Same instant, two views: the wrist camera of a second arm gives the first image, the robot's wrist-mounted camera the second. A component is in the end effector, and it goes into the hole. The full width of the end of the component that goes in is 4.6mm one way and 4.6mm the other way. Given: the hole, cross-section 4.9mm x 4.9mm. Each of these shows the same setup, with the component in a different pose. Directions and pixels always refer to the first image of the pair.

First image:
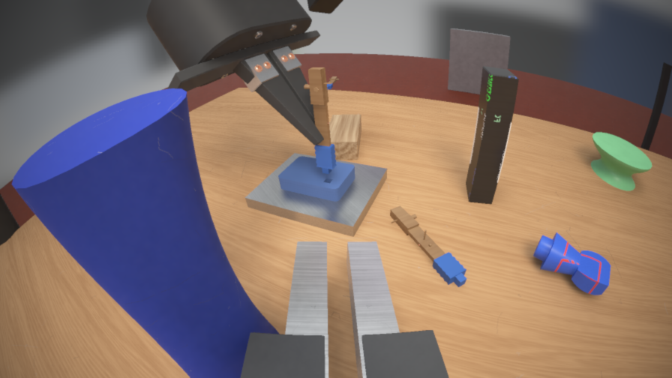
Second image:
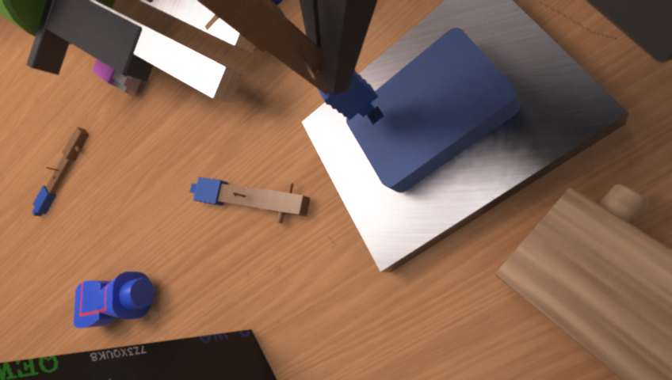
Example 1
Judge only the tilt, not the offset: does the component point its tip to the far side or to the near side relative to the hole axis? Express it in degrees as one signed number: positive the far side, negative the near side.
0.0
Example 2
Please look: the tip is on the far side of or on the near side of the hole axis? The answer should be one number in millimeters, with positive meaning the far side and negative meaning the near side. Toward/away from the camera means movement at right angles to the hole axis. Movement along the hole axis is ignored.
0.0
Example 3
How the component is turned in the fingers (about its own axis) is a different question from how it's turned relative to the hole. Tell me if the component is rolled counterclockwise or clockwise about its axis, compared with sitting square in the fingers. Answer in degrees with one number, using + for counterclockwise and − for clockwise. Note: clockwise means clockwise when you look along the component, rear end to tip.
0.0
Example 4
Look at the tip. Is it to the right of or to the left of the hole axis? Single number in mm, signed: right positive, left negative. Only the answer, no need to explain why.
0.0
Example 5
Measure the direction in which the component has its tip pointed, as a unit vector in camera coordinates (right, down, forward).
[0.07, 0.81, 0.58]

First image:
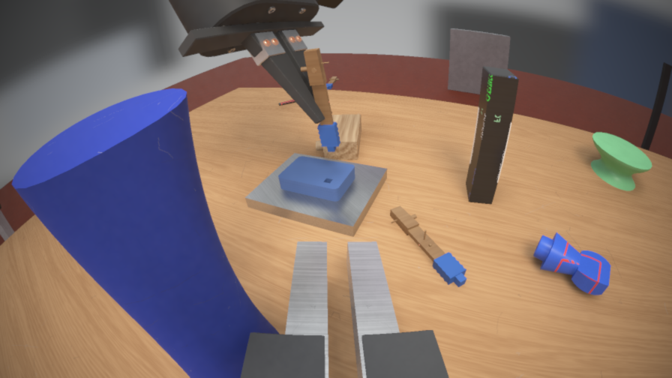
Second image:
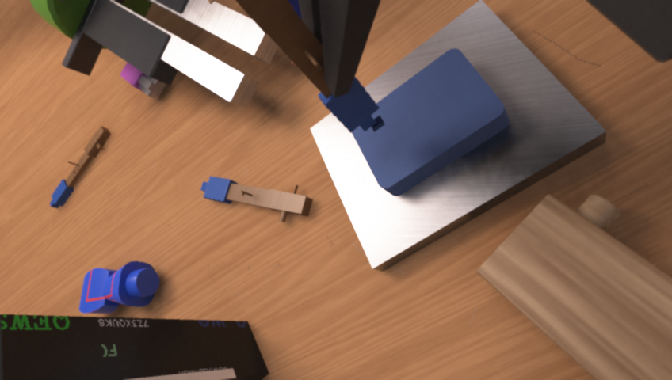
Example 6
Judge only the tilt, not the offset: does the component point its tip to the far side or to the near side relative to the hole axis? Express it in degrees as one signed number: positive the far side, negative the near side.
4.0
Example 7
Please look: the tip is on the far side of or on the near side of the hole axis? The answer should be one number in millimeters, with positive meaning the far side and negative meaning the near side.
9.4
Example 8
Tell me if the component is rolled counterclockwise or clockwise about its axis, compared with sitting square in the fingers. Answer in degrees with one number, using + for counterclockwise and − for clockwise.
7.1
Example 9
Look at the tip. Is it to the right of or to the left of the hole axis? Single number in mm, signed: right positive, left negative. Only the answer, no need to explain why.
4.7
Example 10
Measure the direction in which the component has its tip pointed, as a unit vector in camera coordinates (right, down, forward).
[0.16, 0.76, 0.63]

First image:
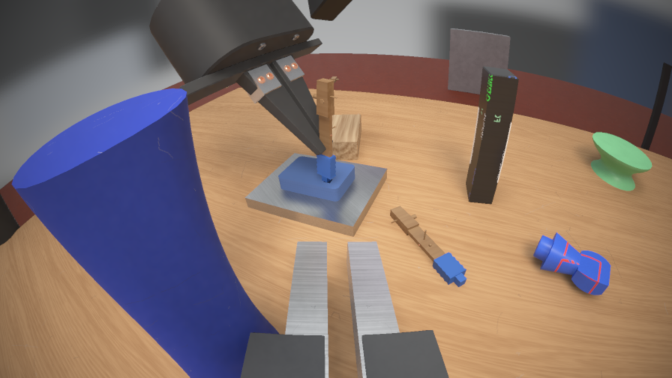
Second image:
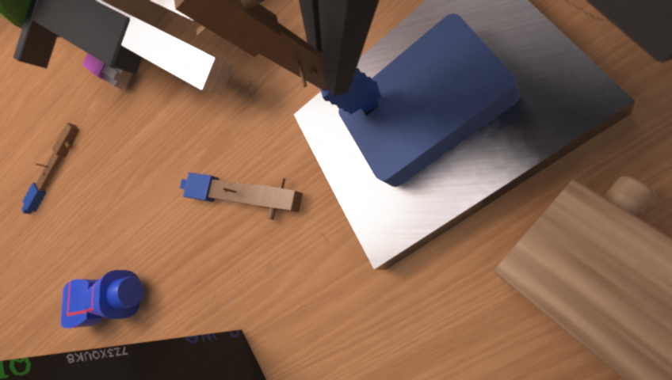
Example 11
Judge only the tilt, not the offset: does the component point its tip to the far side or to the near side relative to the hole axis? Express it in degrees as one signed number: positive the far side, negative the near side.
2.6
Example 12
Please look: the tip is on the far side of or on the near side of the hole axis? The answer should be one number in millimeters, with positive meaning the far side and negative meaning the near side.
0.4
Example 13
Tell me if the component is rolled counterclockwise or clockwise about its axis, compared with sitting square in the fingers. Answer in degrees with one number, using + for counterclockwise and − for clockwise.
-13.7
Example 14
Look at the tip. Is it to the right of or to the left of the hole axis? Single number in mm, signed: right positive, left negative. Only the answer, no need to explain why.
-1.1
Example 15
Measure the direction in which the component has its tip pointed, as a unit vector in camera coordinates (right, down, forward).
[0.00, 0.79, 0.61]

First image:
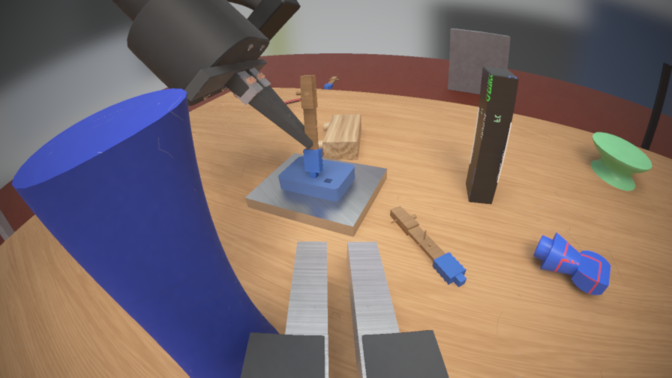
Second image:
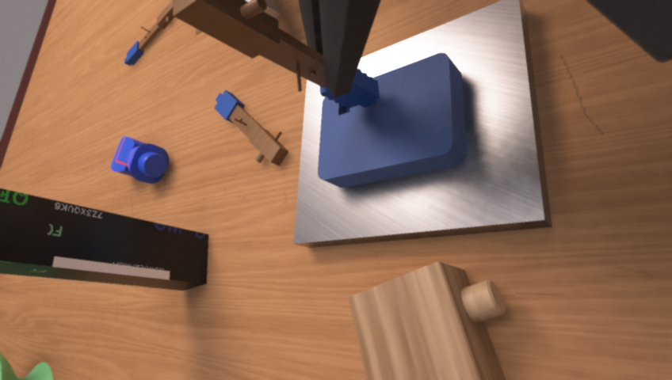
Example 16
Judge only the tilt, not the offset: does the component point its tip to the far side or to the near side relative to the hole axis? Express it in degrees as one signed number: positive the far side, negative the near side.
-10.0
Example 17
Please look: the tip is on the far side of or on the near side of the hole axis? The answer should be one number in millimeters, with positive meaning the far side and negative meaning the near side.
6.1
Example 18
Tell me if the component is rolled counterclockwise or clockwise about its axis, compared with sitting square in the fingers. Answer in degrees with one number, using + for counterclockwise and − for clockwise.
-25.9
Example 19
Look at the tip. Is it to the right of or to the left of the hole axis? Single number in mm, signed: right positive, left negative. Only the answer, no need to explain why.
-8.9
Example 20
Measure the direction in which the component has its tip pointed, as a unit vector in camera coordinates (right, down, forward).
[0.04, 0.91, 0.42]

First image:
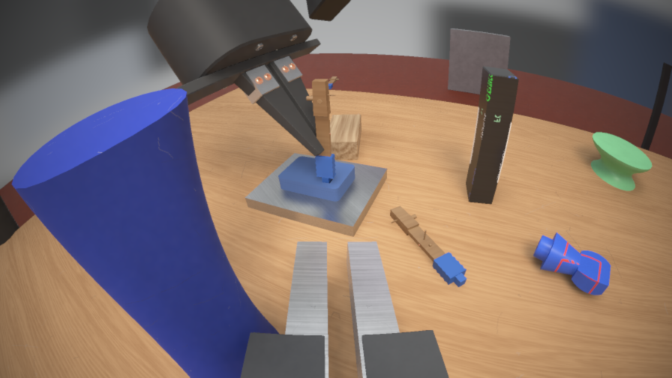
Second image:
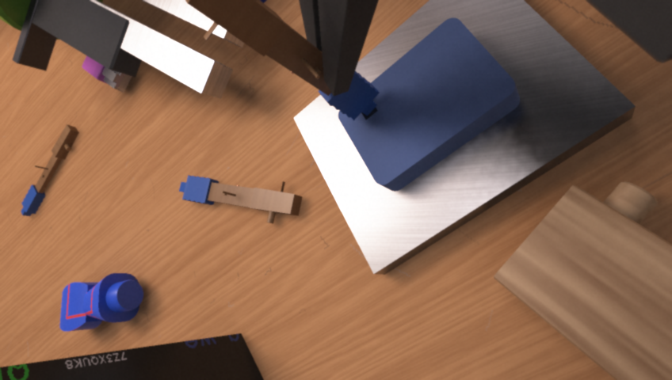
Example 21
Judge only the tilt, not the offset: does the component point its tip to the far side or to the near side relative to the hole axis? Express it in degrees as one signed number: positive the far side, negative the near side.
0.9
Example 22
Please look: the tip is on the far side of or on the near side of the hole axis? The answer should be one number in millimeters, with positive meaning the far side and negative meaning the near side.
-0.5
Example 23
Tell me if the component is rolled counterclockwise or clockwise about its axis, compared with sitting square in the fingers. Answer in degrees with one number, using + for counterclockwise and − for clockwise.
8.5
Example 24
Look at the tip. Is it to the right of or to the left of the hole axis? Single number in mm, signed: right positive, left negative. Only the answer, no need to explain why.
-1.1
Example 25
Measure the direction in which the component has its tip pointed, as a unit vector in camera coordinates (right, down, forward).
[0.04, 0.81, 0.59]
